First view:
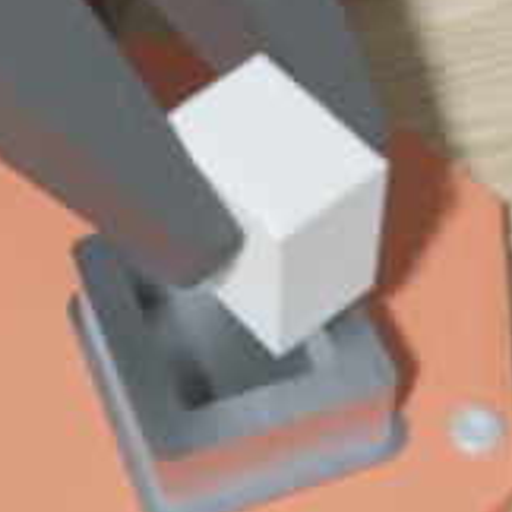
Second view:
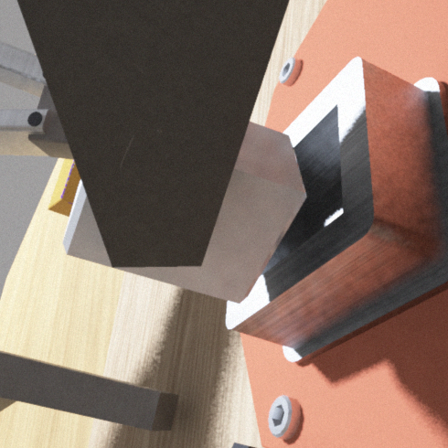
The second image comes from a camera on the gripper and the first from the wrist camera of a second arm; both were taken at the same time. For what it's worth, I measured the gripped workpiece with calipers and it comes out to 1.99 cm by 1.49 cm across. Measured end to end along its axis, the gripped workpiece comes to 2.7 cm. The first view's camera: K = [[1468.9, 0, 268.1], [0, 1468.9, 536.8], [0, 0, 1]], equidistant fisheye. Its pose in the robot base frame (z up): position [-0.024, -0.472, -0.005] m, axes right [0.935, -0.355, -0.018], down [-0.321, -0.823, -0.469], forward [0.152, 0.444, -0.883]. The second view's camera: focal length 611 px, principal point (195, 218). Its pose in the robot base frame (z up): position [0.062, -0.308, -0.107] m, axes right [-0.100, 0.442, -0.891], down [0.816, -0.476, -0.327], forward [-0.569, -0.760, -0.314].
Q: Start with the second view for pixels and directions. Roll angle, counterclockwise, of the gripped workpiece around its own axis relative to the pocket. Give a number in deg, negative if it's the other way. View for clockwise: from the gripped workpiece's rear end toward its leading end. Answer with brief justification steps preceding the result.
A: Across its leading end, its midline runs from (245, 266) to (299, 169)
Matched to the pocket, that would run from (245, 250) to (301, 185)
So it's rolled about 20° counterclockwise
Answer: 20

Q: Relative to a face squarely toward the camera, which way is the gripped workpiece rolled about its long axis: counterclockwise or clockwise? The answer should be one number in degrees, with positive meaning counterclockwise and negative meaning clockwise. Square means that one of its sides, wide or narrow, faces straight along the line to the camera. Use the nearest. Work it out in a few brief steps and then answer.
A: Across its leading end, its midline runs from (245, 266) to (299, 169)
Square to the camera, that would run from (251, 281) to (290, 160)
So it's rolled about 32° clockwise
Answer: -32

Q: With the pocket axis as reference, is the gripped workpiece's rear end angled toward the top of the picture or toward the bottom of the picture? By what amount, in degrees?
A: 3 degrees down

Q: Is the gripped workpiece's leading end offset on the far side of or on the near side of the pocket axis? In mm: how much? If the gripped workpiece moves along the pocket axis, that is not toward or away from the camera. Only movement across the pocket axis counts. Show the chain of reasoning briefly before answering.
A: The second view: leading end at (270, 220), pocket at (289, 199)
The first view: leading end at (270, 270), pocket at (227, 309)
Let g be the gap along the axis, d the offset away from the second view's camera, and s the offset downward in the second view
s ≈ 3.9 mm
In the second view it looks 1.2 mm out along the axis: 0.9 g + 0.43 d - 0.01 s = 1.2
In the first view it looks 4.3 mm out along the axis: 0.6 g - 0.73 d - 0.32 s = 4.3
Solving: g = 3.6 mm, d = -4.6 mm
Answer: 4.6 mm to the near side

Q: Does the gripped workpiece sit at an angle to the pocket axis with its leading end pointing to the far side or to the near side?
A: Near side

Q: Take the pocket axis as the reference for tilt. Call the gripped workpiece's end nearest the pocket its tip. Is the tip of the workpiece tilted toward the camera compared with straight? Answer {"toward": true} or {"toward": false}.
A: {"toward": true}
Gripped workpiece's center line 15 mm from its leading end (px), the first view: (270, 199)
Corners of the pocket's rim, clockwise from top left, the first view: (120, 260), (266, 215), (340, 362), (184, 413)
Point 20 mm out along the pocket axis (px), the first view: (220, 200)
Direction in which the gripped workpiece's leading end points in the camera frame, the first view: [0.00, 0.36, 0.93]
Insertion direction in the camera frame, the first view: [0.02, 0.47, 0.88]
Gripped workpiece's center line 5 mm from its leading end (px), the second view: (238, 210)
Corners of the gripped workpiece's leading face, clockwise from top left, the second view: (293, 146), (306, 196), (248, 296), (242, 240)
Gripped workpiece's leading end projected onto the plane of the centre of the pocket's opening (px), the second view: (292, 229)
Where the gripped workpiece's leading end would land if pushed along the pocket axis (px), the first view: (270, 288)

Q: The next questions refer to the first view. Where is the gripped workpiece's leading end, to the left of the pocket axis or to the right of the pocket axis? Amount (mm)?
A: 5.4 mm right

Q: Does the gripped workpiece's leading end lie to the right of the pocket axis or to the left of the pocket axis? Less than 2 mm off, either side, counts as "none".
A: Right
